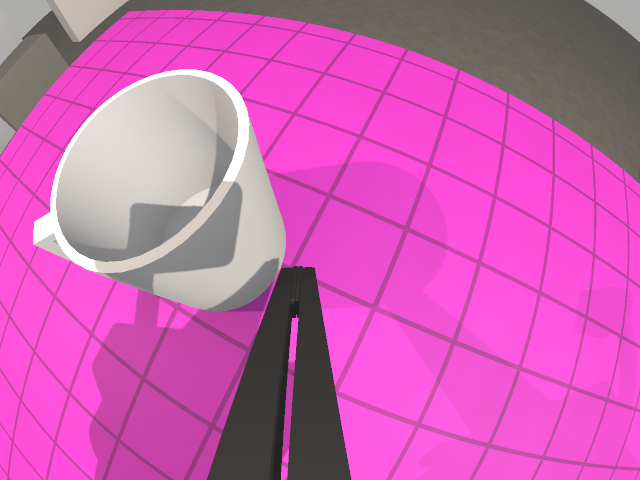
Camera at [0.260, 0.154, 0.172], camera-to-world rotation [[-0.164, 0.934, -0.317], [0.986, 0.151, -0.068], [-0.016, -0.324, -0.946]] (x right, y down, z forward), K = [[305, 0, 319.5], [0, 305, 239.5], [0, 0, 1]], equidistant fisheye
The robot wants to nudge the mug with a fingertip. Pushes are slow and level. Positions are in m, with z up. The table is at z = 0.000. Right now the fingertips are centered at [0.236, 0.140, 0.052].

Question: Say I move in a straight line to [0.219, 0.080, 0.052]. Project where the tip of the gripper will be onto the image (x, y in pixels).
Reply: [181, 216]

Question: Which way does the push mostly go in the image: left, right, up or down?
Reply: left

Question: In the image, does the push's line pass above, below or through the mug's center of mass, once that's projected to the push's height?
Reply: Through it

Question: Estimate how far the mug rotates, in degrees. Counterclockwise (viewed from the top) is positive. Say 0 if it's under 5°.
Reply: 0
